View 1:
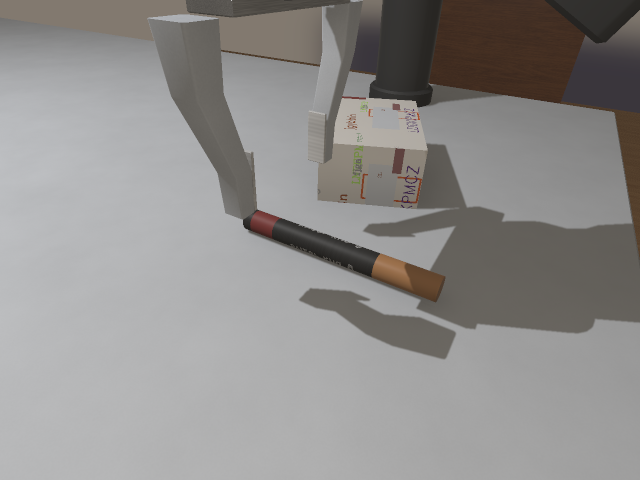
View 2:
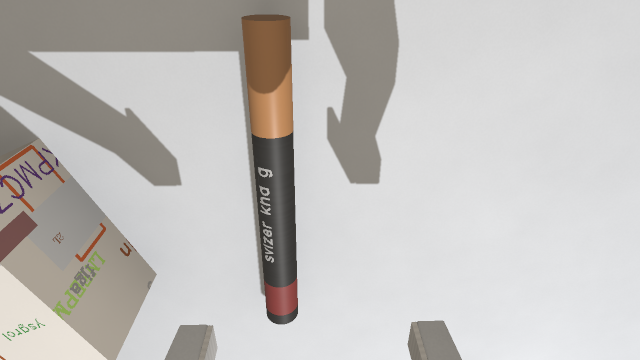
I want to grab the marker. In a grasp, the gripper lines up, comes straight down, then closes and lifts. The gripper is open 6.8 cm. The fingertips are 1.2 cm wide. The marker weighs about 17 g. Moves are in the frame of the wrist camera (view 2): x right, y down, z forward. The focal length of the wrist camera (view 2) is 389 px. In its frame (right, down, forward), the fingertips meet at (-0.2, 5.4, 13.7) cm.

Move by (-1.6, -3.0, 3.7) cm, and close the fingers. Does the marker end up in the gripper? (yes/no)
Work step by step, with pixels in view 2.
Open fingertips: (201, 236) and (353, 234)
Their height above the table: 0.8 cm
Way in: clear.
The fingers overlap it by 0.8 cm from their tips.
Width at the pads: 1.5 cm
Once gripped, the pads press on it about 5° from head-on.
Weight: about 17 g
Center of mass: (275, 195), 2.1 cm horizontally from the middle of where it's gripped
The pads can hold that.
Answer: yes
